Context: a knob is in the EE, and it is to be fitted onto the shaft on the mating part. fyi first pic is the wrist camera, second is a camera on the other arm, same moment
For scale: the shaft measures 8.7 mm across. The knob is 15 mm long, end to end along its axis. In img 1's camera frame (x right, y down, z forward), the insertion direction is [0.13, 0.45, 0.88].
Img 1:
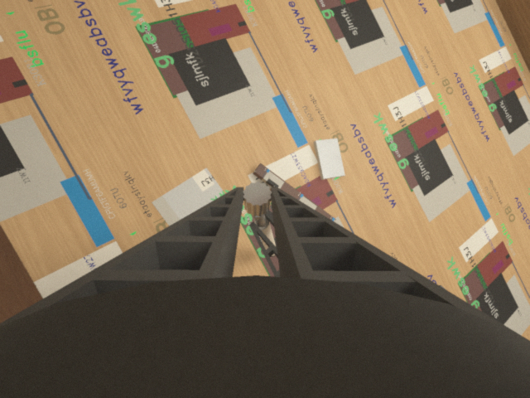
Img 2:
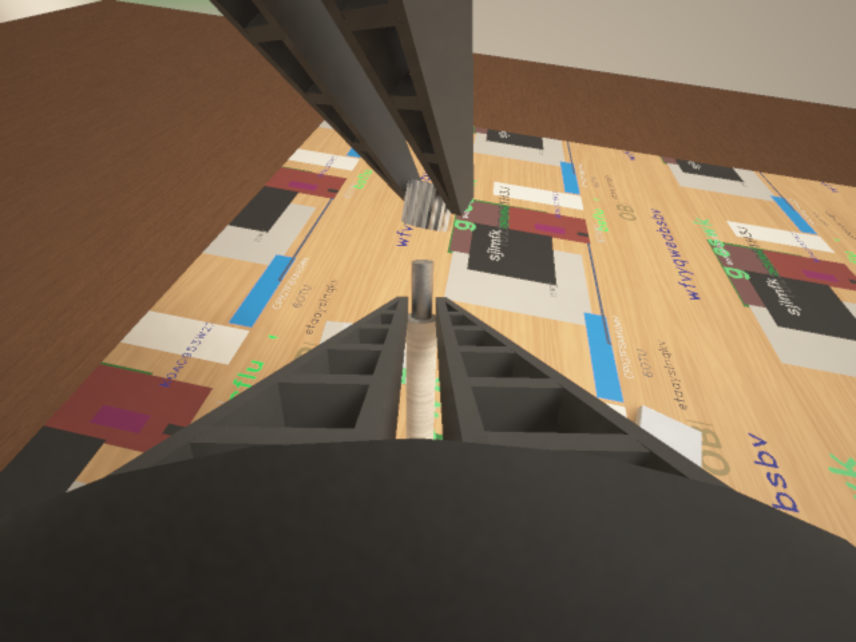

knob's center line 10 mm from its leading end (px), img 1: (257, 197)
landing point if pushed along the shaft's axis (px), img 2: (424, 262)
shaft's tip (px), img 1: (257, 212)
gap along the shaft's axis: 13.4 mm
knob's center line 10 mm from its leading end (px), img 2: (431, 197)
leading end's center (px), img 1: (257, 204)
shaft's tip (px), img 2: (422, 261)
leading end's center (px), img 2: (425, 225)
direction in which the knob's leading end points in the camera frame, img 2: [-0.19, 0.91, 0.38]
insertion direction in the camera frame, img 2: [-0.02, 0.93, 0.36]

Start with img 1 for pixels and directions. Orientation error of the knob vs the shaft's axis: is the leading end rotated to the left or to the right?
left
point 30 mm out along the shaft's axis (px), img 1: (250, 193)

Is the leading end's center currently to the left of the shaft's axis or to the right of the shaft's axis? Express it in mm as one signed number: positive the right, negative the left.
1.3

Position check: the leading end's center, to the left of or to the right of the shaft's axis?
right
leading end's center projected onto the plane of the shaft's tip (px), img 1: (259, 212)
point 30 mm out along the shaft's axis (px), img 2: (424, 177)
